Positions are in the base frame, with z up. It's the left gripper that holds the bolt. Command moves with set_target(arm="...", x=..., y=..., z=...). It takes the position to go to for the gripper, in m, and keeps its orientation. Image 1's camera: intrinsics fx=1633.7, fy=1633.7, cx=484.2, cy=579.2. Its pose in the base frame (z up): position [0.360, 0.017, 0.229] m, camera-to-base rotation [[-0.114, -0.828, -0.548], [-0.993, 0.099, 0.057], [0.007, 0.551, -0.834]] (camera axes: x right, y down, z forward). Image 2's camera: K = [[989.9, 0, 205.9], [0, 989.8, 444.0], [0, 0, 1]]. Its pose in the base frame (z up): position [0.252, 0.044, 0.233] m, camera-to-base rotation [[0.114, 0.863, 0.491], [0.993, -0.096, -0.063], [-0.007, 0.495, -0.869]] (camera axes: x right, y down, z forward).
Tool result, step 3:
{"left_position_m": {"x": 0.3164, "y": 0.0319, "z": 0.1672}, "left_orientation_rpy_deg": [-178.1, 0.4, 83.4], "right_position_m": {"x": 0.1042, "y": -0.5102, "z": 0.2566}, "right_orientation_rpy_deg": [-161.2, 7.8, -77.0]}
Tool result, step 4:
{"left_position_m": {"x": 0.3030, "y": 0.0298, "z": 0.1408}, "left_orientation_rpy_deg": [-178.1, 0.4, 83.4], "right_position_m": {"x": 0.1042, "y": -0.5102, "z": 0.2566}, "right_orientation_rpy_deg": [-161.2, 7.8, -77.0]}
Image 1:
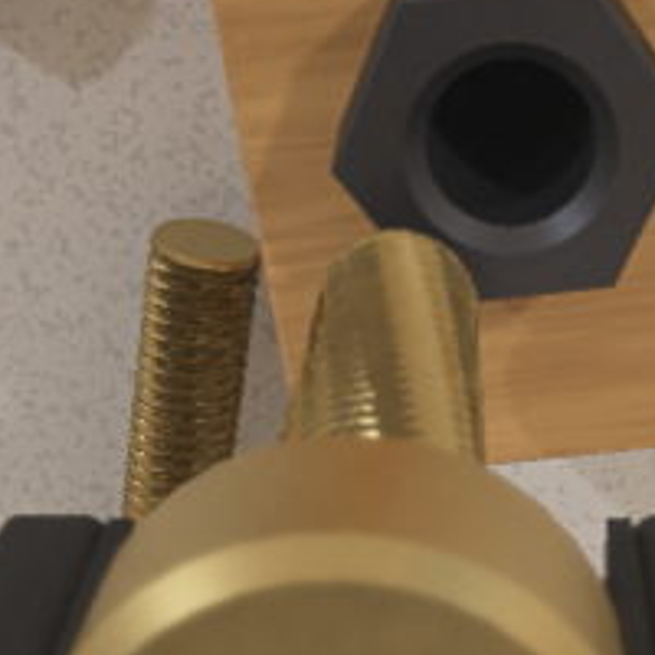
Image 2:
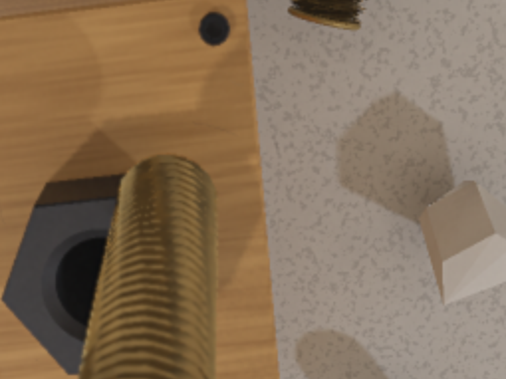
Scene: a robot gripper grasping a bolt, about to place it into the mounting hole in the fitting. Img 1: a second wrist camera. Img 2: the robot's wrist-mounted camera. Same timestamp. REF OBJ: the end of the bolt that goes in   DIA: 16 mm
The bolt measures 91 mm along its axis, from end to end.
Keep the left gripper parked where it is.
set_target(arm="left", x=0.3030, y=0.0298, z=0.1408)
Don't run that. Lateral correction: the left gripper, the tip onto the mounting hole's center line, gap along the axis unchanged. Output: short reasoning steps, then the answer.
Now at {"x": 0.3030, "y": 0.0298, "z": 0.1408}
Move by {"x": 0.0139, "y": -0.0126, "z": 0.0000}
x: 0.3030 + 0.0139 = 0.3169
y: 0.0298 - 0.0126 = 0.0172
z: 0.1408 + 0.0000 = 0.1408
Answer: set_target(arm="left", x=0.3169, y=0.0172, z=0.1408)
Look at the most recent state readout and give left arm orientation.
[-178.1, 0.4, 83.4]
